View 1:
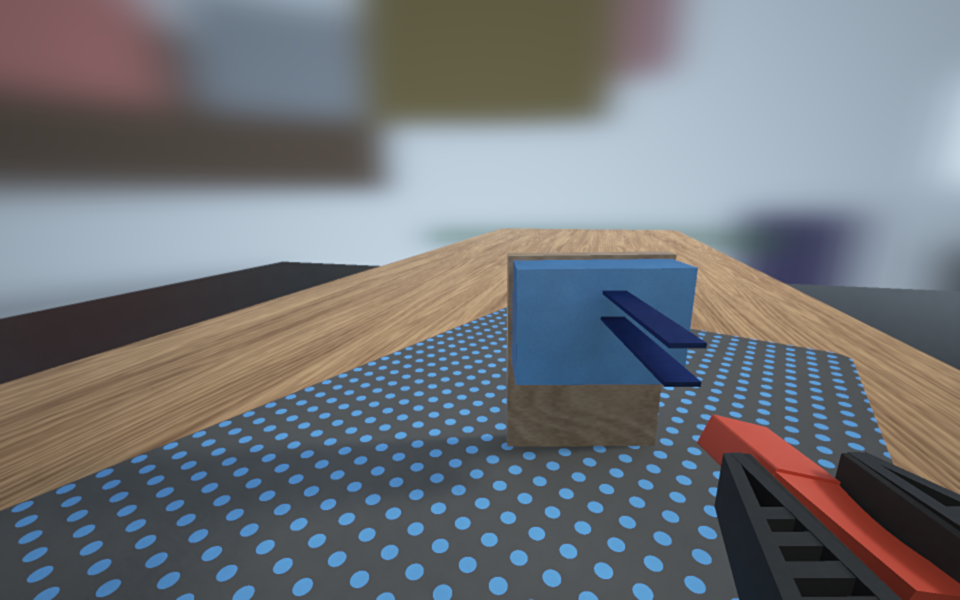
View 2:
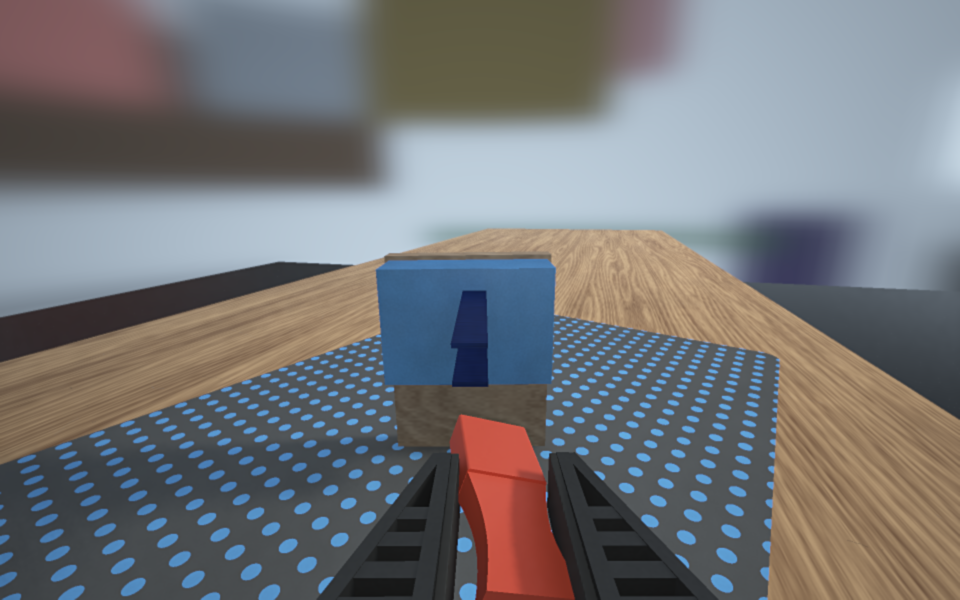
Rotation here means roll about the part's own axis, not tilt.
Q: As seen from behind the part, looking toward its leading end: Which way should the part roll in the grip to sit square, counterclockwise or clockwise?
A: counterclockwise

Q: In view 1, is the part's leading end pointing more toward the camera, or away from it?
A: away

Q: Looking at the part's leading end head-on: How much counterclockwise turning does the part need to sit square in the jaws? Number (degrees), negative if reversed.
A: -19

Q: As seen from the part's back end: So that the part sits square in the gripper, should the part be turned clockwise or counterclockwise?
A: counterclockwise

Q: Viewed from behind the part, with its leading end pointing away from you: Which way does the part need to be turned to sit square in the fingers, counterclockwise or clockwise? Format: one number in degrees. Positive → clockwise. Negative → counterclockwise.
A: -19
